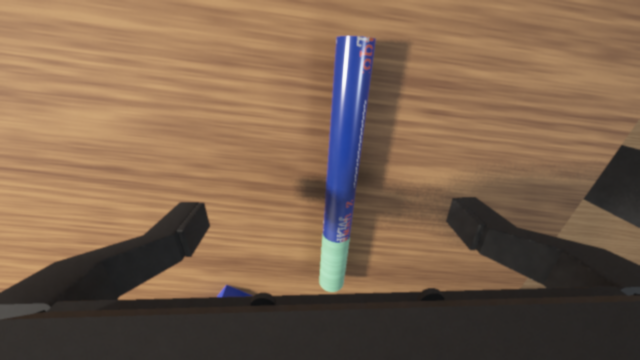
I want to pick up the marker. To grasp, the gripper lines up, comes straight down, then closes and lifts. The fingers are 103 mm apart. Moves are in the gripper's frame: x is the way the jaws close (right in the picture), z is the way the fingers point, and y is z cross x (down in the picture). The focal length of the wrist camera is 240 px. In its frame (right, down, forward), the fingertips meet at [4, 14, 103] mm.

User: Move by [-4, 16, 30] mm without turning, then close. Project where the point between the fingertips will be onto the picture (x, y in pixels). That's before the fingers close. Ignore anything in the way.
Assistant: [319, 205]

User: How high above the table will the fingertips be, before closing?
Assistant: 5 mm

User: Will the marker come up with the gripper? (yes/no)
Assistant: yes

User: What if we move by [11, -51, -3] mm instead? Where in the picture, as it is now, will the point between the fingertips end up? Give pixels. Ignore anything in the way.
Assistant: [365, 83]

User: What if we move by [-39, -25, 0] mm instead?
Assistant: [226, 158]

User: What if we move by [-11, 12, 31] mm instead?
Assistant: [306, 198]
